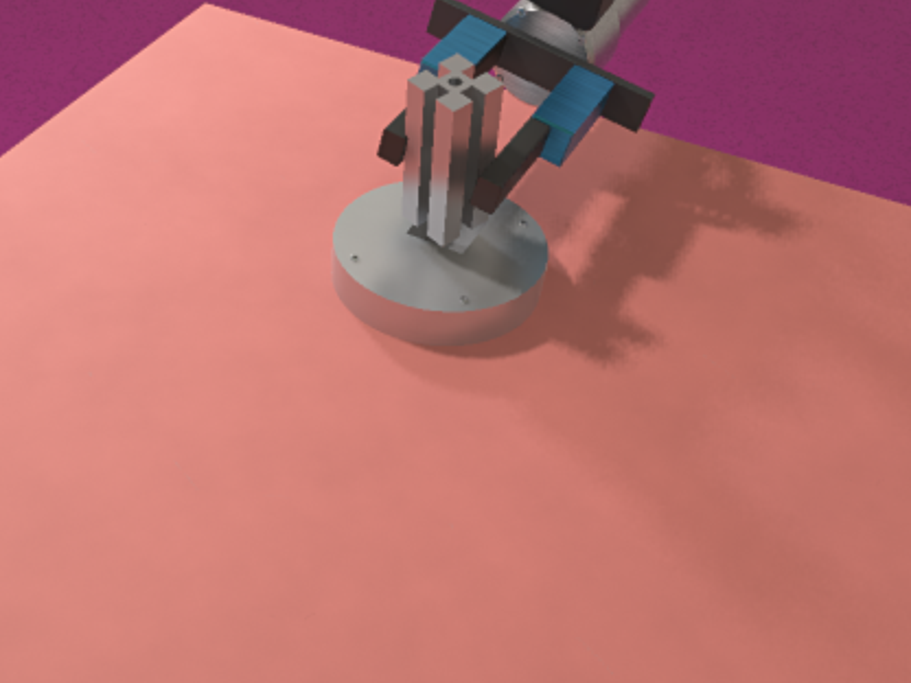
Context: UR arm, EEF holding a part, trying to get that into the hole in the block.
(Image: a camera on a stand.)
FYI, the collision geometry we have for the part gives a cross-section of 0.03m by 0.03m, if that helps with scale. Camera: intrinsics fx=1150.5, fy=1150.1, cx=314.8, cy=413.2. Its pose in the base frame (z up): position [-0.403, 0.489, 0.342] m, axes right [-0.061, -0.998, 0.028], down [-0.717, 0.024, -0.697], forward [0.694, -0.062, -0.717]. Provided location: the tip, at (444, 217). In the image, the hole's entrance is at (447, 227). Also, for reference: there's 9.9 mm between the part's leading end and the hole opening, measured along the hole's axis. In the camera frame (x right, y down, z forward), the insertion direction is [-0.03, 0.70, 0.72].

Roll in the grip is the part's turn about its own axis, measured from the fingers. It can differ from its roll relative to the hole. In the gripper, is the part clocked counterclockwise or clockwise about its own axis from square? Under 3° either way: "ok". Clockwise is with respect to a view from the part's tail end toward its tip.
clockwise

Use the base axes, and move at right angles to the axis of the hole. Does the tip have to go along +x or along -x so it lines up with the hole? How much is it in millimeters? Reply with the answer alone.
5 mm +x

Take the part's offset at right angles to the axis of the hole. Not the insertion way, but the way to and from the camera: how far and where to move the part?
6 mm farther from the camera

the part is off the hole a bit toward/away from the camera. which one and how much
toward, 6 mm

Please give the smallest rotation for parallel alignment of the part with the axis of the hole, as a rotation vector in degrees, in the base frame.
[4, 6, 0]

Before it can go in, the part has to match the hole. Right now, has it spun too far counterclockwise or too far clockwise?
clockwise

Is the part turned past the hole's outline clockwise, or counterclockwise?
clockwise

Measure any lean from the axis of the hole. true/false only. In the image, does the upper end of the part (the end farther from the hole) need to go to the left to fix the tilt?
false

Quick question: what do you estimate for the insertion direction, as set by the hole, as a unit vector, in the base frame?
[0.00, 0.00, -1.00]

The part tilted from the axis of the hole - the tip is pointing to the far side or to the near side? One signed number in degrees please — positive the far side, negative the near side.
6

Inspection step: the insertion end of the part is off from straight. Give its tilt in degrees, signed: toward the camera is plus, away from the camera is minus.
-6°

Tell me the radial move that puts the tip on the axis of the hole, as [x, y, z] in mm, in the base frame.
[5.2, -3.1, 0.0]

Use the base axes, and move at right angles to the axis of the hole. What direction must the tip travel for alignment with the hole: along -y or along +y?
-y
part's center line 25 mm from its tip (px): (447, 177)
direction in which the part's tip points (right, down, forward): [0.03, 0.62, 0.78]
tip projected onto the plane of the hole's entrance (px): (442, 233)
